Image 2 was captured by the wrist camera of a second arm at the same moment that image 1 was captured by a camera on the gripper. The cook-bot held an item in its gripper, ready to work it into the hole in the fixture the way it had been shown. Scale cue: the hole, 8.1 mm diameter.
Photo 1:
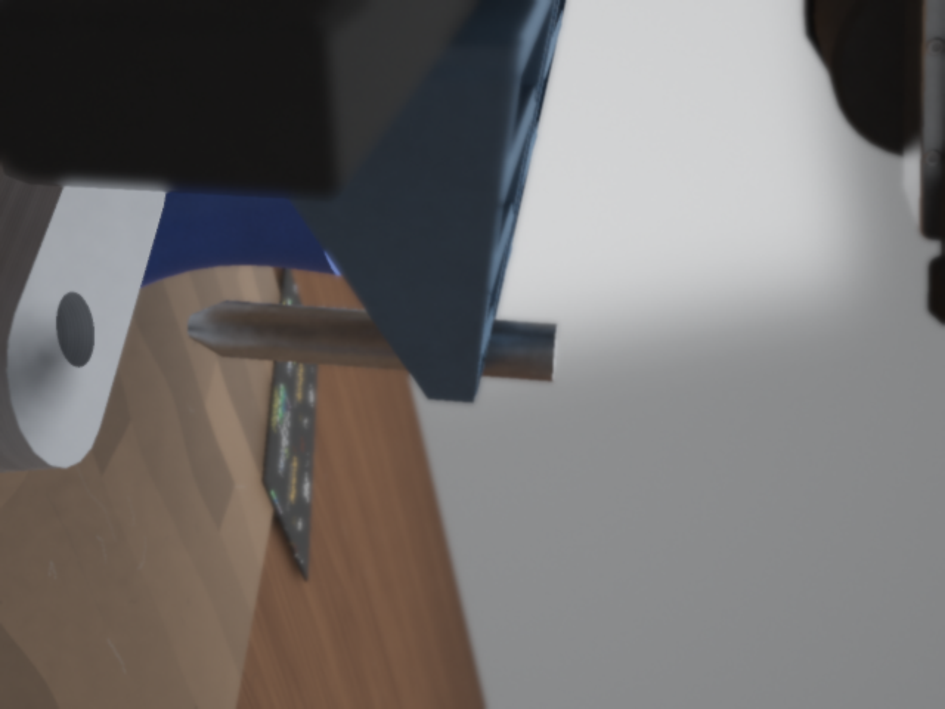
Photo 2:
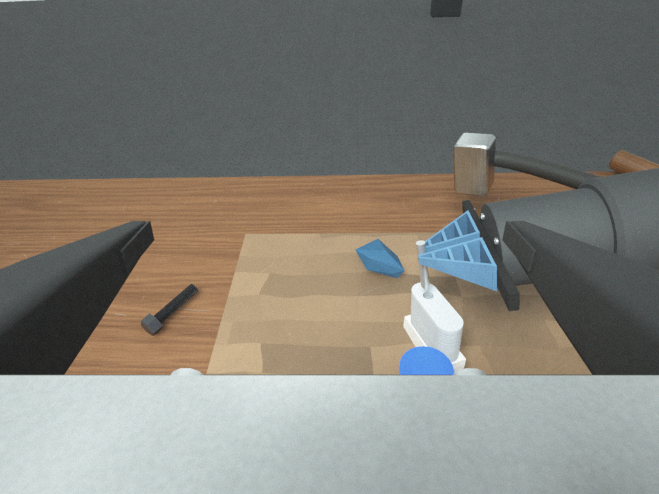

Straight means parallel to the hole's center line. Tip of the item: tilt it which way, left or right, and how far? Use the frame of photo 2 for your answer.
8° to the left

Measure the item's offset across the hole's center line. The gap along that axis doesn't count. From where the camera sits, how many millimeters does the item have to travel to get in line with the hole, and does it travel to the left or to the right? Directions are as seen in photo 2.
2.1 mm, to the right

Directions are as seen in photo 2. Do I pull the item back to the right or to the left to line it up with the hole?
right

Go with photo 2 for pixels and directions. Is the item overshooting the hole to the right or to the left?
left

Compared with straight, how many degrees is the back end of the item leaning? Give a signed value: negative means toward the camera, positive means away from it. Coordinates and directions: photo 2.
+4°

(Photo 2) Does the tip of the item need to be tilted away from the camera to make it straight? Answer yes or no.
yes

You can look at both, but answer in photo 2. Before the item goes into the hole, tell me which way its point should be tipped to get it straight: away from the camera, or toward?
Away

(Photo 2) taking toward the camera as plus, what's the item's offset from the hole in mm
+4.9 mm

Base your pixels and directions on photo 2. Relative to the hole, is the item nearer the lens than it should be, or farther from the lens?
Nearer
